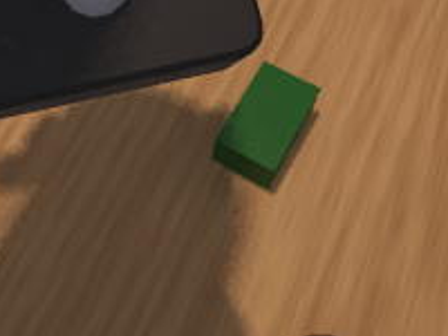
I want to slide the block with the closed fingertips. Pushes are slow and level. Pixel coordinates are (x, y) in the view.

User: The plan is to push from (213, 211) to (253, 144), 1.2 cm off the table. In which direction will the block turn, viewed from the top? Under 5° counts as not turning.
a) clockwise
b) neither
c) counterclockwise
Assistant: b
